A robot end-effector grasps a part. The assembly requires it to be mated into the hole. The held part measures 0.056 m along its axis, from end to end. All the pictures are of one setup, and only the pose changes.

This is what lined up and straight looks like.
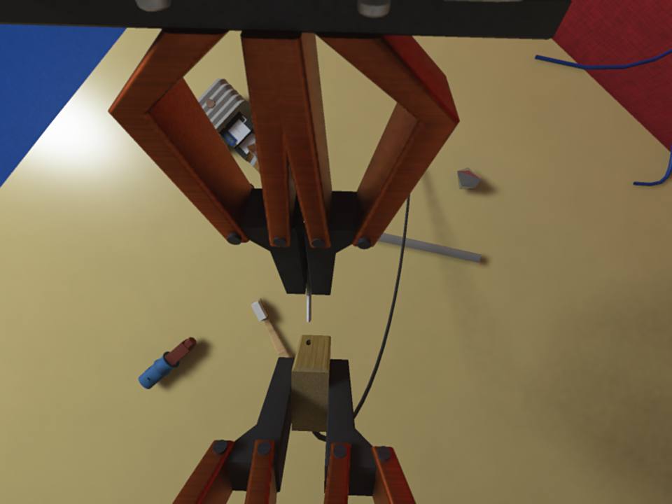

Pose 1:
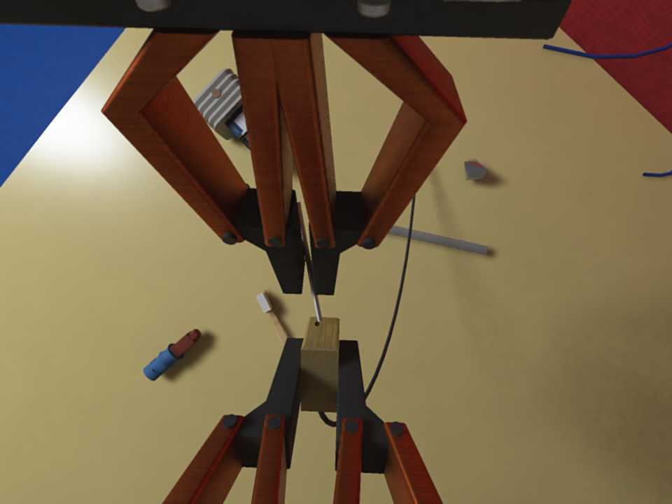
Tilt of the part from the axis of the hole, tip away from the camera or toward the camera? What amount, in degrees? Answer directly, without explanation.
toward, 1°
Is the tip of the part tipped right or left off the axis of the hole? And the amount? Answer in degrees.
right, 11°
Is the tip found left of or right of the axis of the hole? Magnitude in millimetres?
right, 1.2 mm
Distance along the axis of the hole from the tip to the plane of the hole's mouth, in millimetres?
2.3 mm

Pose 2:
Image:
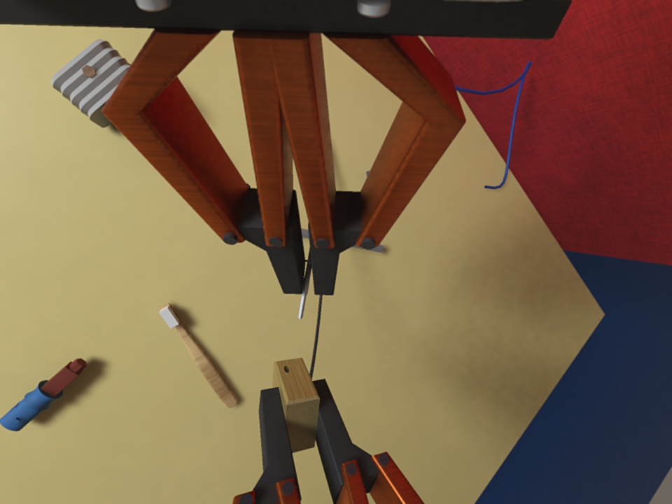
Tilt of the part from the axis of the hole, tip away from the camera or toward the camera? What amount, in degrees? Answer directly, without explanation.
away, 6°
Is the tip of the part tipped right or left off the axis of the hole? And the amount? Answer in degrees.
left, 4°
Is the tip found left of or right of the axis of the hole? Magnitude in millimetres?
right, 5.1 mm
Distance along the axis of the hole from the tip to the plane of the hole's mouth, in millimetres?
29.8 mm

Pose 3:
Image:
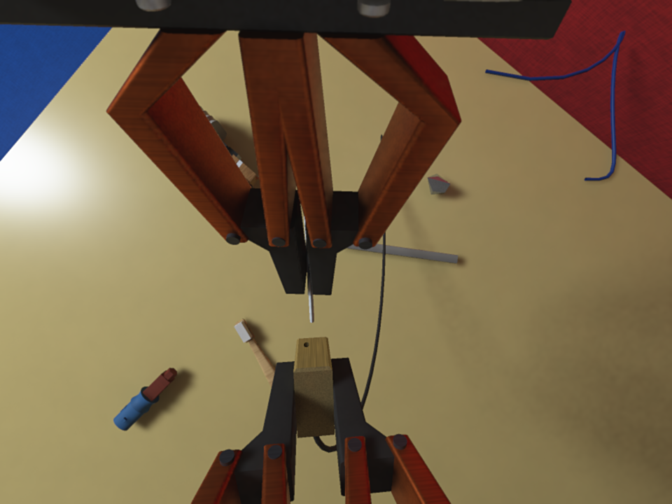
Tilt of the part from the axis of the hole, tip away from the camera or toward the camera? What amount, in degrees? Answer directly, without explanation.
away, 1°
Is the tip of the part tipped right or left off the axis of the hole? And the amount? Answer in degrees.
0°
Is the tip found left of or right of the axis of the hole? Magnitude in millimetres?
right, 3.3 mm
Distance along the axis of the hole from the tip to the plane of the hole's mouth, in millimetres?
10.9 mm

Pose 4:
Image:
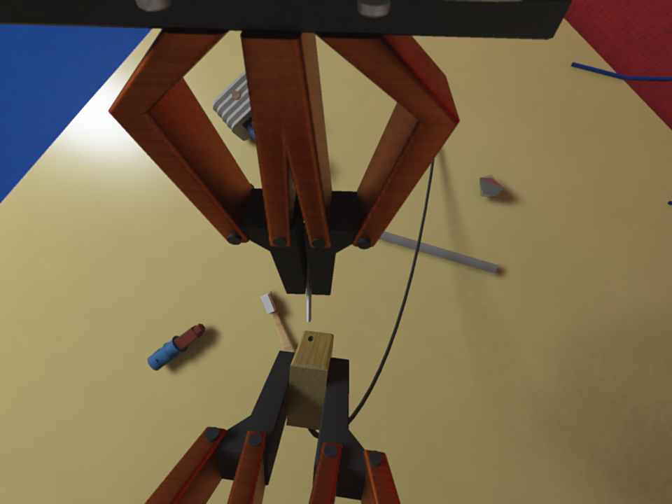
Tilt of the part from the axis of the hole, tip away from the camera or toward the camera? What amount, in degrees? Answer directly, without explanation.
0°
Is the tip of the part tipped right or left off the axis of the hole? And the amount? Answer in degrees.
right, 4°
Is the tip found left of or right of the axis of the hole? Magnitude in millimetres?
left, 1.6 mm
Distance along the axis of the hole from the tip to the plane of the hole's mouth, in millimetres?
9.3 mm
